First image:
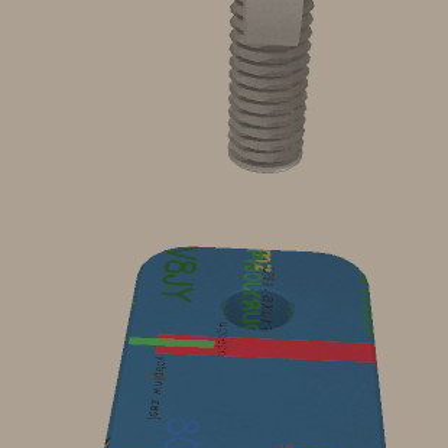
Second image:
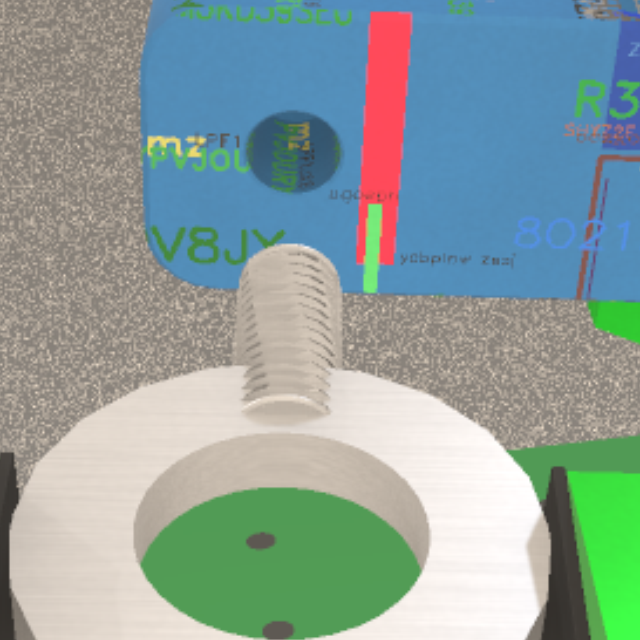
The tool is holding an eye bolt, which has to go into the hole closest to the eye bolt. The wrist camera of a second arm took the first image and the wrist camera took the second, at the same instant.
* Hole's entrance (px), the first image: (257, 307)
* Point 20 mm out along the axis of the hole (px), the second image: (290, 259)
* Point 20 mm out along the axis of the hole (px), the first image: (263, 185)
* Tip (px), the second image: (289, 283)
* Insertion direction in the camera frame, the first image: [-0.04, 0.73, 0.68]
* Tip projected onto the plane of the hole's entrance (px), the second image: (293, 154)
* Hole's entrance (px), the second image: (293, 154)
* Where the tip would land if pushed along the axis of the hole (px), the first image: (257, 307)
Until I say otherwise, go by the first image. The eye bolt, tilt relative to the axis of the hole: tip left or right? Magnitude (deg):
0.0 degrees
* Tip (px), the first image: (265, 156)
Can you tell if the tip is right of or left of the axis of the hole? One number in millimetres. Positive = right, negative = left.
0.0
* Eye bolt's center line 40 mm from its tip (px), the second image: (280, 585)
